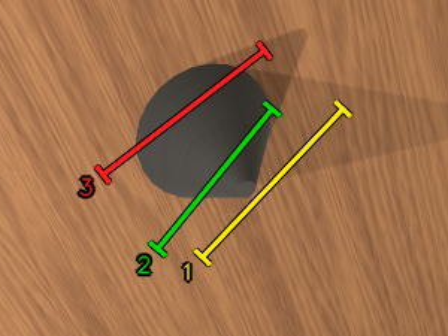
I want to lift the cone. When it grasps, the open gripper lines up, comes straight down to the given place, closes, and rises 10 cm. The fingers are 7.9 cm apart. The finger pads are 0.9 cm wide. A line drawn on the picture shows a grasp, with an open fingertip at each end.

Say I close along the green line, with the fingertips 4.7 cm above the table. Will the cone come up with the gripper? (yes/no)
yes
